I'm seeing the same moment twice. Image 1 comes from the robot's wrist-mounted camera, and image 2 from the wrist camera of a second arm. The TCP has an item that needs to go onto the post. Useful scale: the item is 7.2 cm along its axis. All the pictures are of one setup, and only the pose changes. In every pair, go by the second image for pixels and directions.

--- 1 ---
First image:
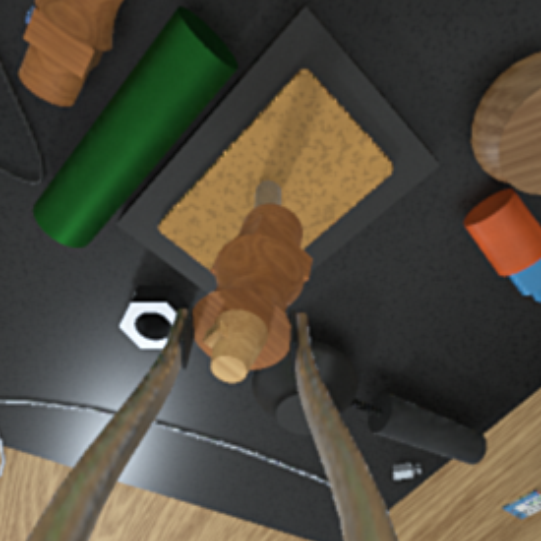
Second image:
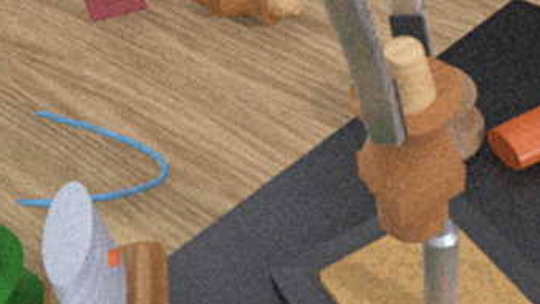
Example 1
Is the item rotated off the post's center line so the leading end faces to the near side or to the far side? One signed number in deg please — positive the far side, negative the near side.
8

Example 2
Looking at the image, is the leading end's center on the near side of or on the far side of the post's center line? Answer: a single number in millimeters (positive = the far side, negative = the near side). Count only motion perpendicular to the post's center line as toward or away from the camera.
4.5
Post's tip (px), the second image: (440, 228)
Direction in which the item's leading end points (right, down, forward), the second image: [0.06, 0.65, 0.76]

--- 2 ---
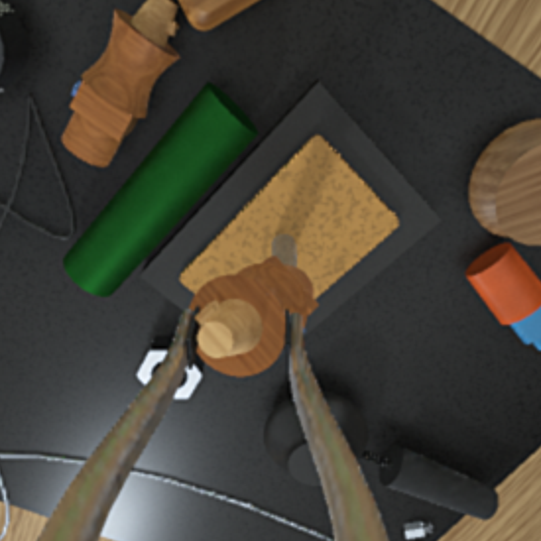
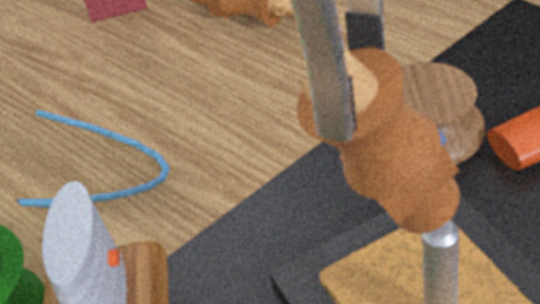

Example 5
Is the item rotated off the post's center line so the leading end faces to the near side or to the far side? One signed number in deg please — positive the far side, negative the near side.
13

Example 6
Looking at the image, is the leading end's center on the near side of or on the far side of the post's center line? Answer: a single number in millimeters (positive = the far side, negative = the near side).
1.1
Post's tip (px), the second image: (440, 228)
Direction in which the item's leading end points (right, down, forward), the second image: [0.38, 0.55, 0.74]

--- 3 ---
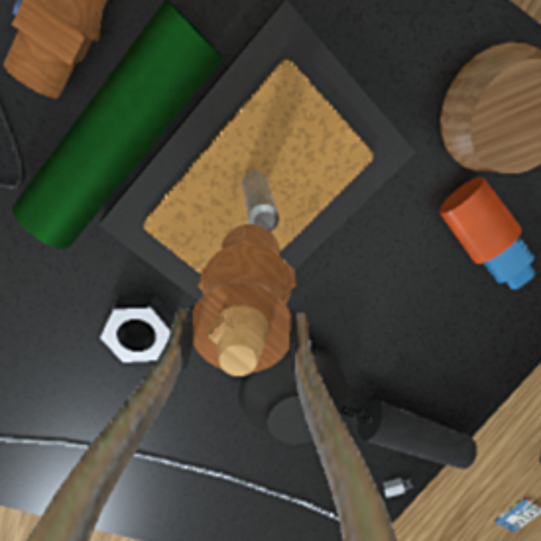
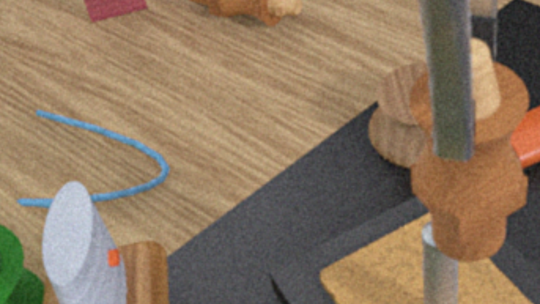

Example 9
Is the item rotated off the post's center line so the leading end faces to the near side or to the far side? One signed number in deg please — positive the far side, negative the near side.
6

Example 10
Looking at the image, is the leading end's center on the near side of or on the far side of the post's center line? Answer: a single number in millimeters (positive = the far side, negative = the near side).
-7.1
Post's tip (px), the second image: (440, 228)
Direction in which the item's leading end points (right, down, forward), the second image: [0.08, 0.68, 0.73]

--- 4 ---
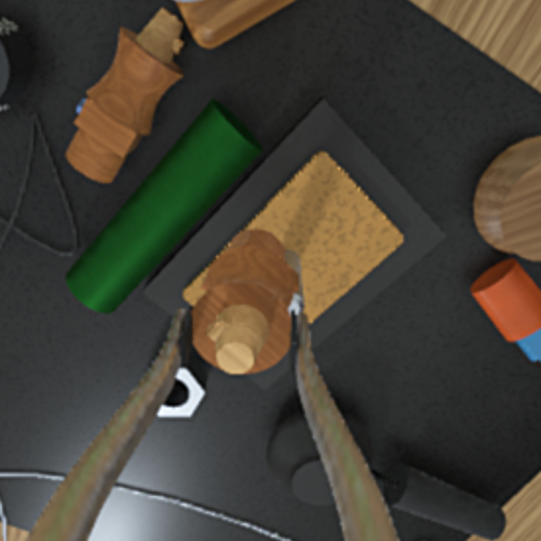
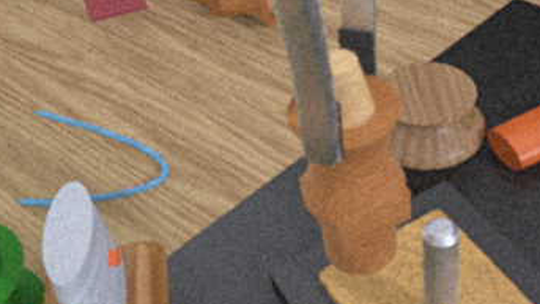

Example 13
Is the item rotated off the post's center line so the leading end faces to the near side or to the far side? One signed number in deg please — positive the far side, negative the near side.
2

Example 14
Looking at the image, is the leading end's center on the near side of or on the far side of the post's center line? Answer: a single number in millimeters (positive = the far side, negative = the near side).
-7.2
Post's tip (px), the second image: (440, 228)
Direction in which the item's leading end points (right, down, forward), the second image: [0.06, 0.73, 0.69]

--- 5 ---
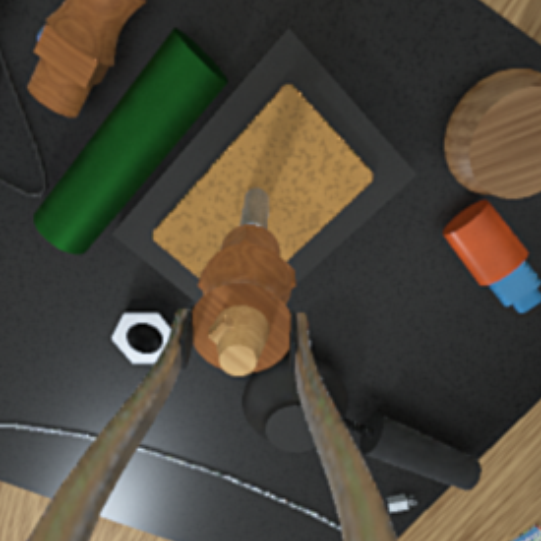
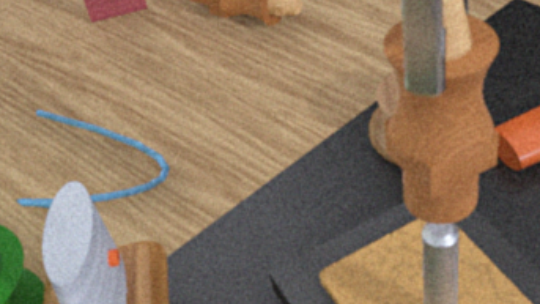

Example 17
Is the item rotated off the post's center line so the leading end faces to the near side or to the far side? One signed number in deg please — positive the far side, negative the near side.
0

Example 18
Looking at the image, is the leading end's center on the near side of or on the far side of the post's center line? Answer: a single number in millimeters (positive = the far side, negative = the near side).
0.0
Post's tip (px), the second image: (440, 228)
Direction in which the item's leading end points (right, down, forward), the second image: [0.05, 0.75, 0.66]
